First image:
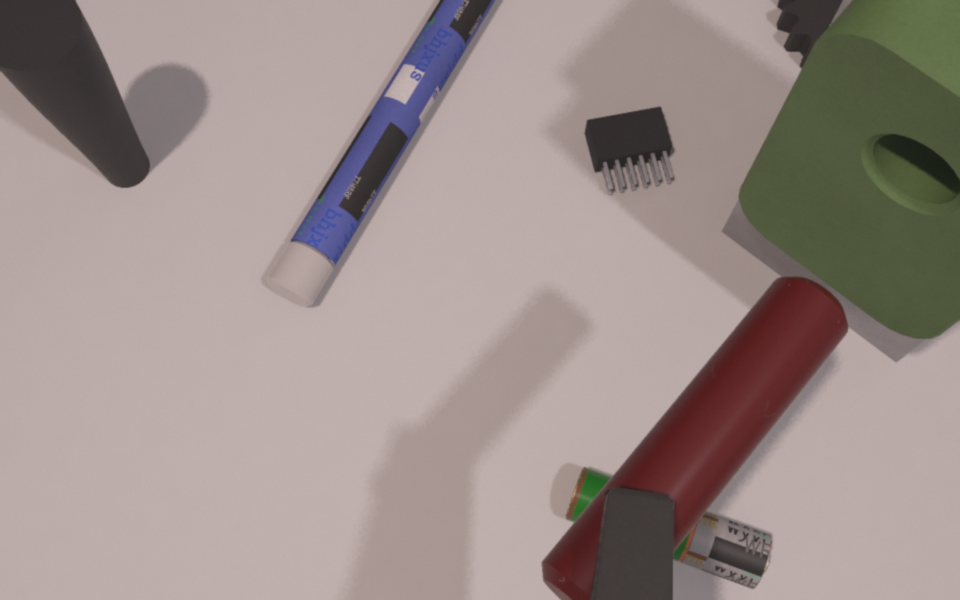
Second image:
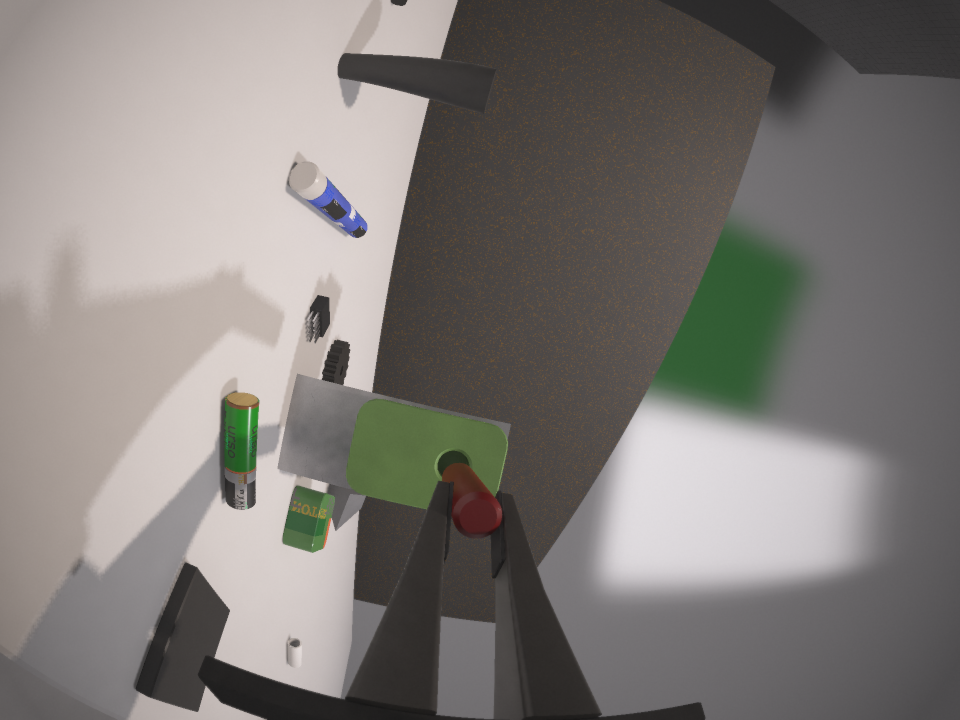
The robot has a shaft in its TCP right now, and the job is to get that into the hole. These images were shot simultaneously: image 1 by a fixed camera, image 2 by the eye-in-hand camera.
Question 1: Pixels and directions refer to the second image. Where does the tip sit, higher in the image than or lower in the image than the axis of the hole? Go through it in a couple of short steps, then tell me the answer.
Tip at (458, 478), hole at (453, 466)
Gap along the axis ≈ 31.9 mm
Pushed straight in, it lands at (453, 468)
Its miss has a component of 1.5 px toward the bottom of the picture
Scale that way ≈ 1.78 px/mm
Offset = 1.5 / 1.78 = 0.8 mm
=> lower
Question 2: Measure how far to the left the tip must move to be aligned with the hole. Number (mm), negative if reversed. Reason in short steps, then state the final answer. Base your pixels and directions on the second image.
Tip at (458, 478), hole at (453, 466)
Gap along the axis ≈ 31.9 mm
Pushed straight in, it lands at (453, 468)
Its miss has a component of 0.4 px to the left
Scale that way ≈ 1.81 px/mm
Offset = 0.4 / 1.81 = 0.2 mm
=> -0.2
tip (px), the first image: (816, 299)
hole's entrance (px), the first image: (910, 175)
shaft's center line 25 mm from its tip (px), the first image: (733, 401)
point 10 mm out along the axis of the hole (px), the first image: (880, 212)
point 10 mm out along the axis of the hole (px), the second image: (455, 469)
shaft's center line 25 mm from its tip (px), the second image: (463, 488)
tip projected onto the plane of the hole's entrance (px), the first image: (914, 178)
